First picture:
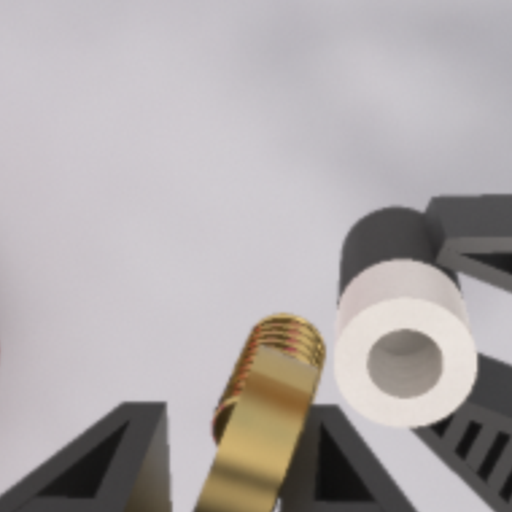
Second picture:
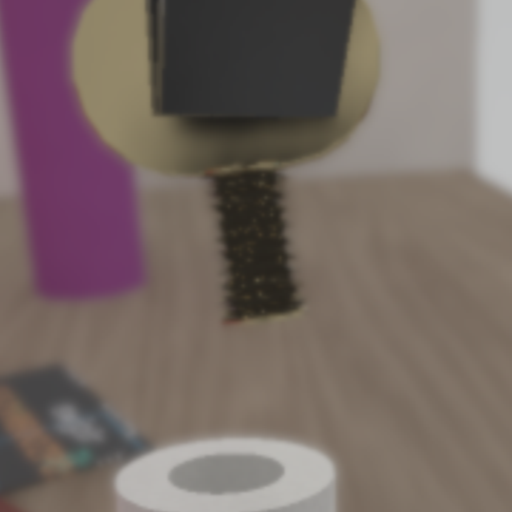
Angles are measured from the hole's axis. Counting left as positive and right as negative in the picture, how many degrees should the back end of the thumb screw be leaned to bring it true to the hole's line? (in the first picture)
-7°
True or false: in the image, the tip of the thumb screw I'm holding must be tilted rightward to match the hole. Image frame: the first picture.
False
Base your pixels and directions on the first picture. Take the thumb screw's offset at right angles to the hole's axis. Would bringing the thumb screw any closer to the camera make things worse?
Yes
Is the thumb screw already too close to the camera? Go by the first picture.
Yes
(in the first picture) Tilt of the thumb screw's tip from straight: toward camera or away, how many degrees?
Toward, 5°
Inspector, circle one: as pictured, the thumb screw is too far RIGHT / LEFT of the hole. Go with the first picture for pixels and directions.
Left
